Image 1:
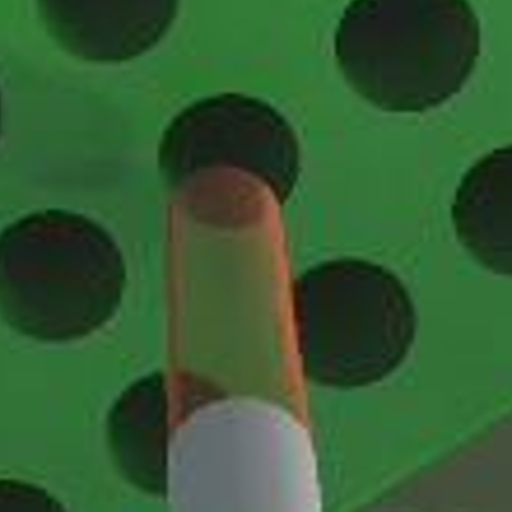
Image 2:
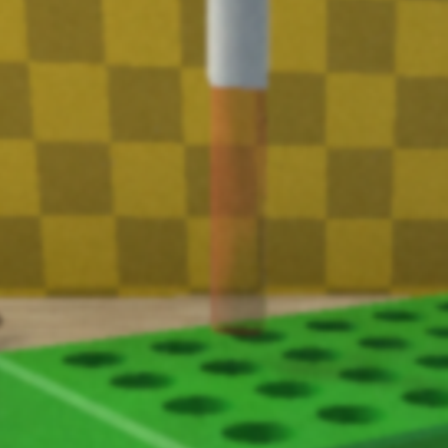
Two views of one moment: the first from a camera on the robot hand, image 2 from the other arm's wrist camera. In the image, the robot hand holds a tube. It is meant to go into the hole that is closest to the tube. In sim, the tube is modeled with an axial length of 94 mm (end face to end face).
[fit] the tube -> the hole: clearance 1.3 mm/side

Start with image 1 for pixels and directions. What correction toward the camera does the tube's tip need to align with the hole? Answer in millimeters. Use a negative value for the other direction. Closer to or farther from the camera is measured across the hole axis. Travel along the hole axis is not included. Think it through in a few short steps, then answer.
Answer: Image 1: tip at (220, 216), hole at (228, 161)
Image 2: tip at (237, 331), hole at (232, 367)
Let g be the gap along the axis, d the offset away from image 1's camera, and s the offset to the right in image 1
s ≈ -1.7 mm
In image 1 it looks 4.8 mm out along the axis: 0.33 g + 0.95 d + 0.01 s = 4.8
In image 2 it looks 7.2 mm out along the axis: 0.97 g + 0.25 d - 0.03 s = 7.2
Solving: g = 6.7 mm, d = 2.8 mm
=> +2.8

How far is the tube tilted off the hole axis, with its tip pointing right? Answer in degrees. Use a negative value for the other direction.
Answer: +2

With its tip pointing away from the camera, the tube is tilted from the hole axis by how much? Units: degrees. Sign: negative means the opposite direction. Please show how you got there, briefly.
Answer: Tip at (220, 216)
50 mm back along its center line: (242, 483)
If it were straight, that would be at (259, 449)
The difference has a component of 31.3 px away from the camera
At about 12.47 px/mm, that's 31.3 / 12.47 = 2.5 mm
Its rear end leans asin(2.5 / 50) = 3° that way, so its tip points toward the camera
=> -3
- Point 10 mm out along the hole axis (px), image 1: (235, 197)
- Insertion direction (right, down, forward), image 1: [0.01, -0.28, 0.96]
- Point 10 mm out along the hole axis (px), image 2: (231, 318)
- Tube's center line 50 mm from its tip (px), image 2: (238, 69)
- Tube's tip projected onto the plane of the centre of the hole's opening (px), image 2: (238, 363)
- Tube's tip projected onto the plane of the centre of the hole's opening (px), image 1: (216, 192)
